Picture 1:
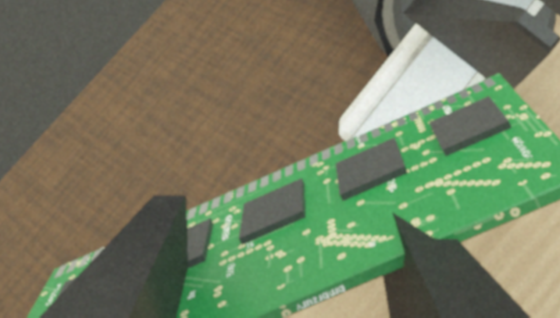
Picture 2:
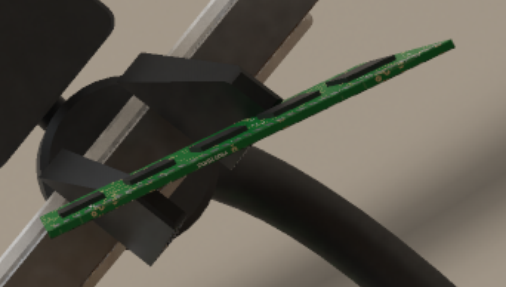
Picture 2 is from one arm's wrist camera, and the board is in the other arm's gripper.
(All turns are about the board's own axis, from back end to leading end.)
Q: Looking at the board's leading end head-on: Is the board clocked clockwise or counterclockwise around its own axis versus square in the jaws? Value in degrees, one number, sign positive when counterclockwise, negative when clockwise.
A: -25
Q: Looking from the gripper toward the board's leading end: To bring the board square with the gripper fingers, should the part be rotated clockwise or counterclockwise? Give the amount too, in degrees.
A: clockwise, 25°
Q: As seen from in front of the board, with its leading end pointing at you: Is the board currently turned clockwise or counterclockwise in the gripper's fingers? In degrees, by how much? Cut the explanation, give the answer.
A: clockwise, 25°
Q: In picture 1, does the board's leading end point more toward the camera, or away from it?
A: away
